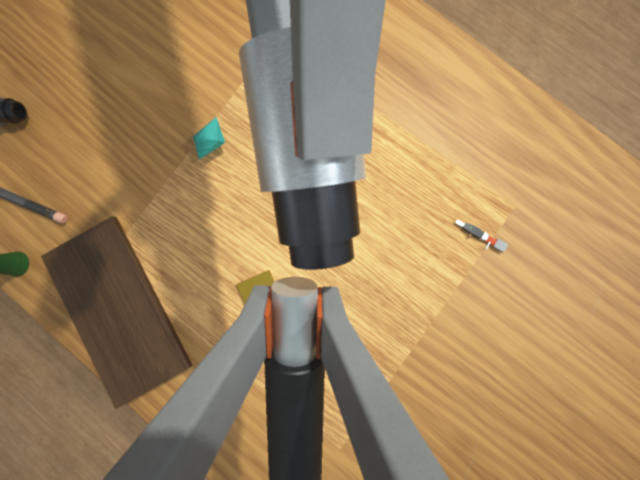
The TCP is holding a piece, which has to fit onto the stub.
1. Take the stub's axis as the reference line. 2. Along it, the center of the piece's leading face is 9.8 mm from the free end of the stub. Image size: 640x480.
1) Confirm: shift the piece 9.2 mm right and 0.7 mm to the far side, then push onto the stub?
Not yet. That move goes the wrong way. Tilt the piece's tail end 8.0° right and 7.2° to the near side, pivoting on its leading end. Shift the piece 9.2 mm left and 0.7 mm to the far side. Then guide it straight on.
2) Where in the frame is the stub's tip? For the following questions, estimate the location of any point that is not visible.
(294, 286)
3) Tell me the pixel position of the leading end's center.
(322, 260)
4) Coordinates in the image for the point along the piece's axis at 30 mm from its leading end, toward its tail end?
(310, 166)
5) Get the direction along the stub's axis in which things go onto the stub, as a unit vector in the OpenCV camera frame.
[-0.01, 0.94, 0.34]
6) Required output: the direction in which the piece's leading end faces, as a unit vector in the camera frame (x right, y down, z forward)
[0.13, 0.97, 0.22]
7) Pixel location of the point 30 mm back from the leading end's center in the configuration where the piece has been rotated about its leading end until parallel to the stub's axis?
(325, 166)
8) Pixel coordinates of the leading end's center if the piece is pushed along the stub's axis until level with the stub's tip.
(321, 287)
